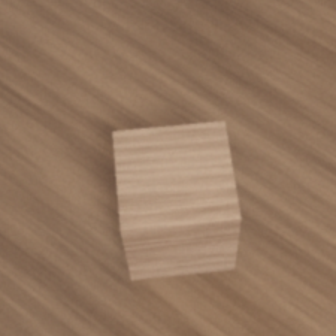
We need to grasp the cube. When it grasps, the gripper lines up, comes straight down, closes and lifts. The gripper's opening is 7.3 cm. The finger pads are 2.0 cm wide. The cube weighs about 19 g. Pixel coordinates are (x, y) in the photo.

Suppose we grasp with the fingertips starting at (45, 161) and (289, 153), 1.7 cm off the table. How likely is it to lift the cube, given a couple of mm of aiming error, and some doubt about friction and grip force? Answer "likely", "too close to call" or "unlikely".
likely
